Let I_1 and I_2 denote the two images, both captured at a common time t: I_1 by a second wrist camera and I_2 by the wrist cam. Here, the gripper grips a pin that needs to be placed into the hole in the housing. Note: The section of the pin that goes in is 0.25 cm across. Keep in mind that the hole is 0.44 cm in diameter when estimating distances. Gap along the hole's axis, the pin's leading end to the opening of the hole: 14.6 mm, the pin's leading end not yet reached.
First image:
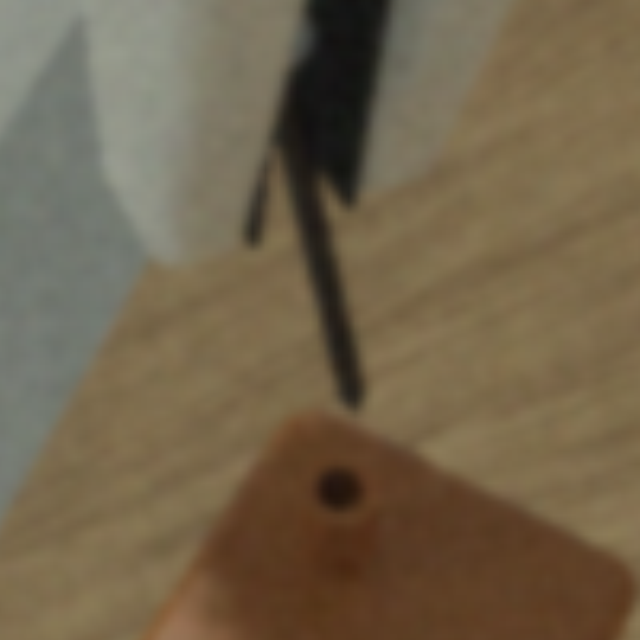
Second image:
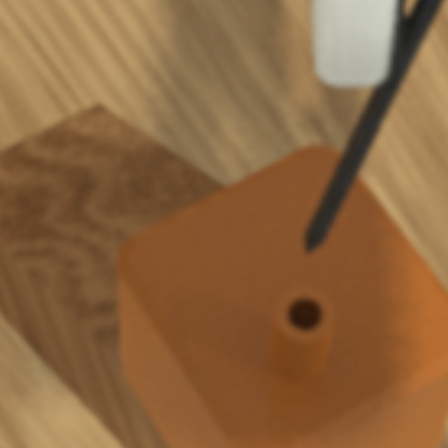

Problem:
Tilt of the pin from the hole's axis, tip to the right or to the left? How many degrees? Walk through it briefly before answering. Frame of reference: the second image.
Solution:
Tip at (306, 252)
30 mm back along its center line: (373, 115)
If it were straight, that would be at (329, 108)
The difference has a component of 44.3 px to the right
At about 10.03 px/mm, that's 44.3 / 10.03 = 4.4 mm
Its back end leans asin(4.4 / 30) = 8° that way, so its tip points to the left
So: left, 8°

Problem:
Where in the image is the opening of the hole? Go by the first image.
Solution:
(339, 488)

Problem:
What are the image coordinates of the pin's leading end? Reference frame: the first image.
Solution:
(356, 412)

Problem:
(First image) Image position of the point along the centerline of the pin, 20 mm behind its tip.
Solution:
(331, 304)

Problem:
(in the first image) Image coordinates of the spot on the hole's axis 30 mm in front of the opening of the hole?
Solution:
(351, 319)

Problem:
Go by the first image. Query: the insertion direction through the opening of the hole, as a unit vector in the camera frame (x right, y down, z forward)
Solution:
[0.07, 0.56, 0.83]

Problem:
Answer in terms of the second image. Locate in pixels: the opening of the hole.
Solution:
(305, 314)

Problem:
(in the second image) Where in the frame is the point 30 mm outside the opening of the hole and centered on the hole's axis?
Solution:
(326, 188)

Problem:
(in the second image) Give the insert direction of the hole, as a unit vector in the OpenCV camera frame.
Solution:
[-0.06, 0.57, 0.82]

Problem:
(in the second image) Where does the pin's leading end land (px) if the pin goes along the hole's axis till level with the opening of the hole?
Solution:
(297, 310)

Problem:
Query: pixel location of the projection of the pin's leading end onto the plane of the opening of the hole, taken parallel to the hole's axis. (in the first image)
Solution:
(350, 489)

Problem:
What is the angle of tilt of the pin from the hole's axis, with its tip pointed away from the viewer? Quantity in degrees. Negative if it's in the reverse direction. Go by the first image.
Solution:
+4

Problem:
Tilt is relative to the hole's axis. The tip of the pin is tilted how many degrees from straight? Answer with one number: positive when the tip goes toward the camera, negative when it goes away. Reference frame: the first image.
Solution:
-4°
